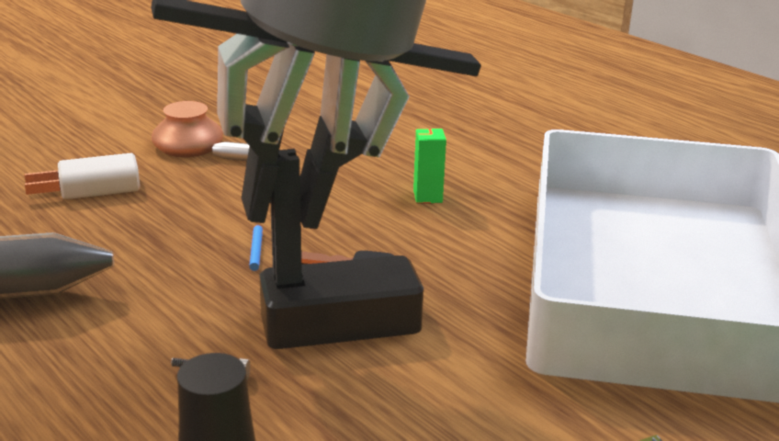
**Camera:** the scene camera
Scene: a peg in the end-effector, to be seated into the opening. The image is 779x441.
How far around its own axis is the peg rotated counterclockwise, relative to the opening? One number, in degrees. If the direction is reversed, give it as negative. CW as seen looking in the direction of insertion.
3
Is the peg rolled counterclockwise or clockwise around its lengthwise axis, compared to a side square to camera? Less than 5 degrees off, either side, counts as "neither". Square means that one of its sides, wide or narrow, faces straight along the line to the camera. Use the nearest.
Counterclockwise
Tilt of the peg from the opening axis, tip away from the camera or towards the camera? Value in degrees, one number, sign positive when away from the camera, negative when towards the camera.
0
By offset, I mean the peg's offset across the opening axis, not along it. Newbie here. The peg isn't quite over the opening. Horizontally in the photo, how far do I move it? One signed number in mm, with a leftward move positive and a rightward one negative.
-0.9 mm
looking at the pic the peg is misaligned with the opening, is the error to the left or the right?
to the left
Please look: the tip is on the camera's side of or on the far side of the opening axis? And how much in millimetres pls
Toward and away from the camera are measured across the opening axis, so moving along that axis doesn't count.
Far side, 0.4 mm
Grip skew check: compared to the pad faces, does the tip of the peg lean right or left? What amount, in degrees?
Right, 14 degrees
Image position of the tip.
(287, 277)
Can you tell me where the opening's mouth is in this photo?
(289, 279)
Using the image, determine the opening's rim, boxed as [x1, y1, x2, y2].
[274, 271, 305, 288]
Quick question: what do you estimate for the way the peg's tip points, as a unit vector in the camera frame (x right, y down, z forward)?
[-0.03, 0.88, 0.48]
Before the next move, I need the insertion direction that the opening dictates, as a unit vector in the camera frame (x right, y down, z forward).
[-0.03, 0.88, 0.48]
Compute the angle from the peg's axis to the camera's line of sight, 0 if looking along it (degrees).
58 degrees
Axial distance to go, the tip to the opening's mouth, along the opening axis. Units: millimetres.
1.3 mm
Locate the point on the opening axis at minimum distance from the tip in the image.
(289, 277)
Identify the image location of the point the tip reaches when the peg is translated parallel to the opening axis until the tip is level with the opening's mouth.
(287, 279)
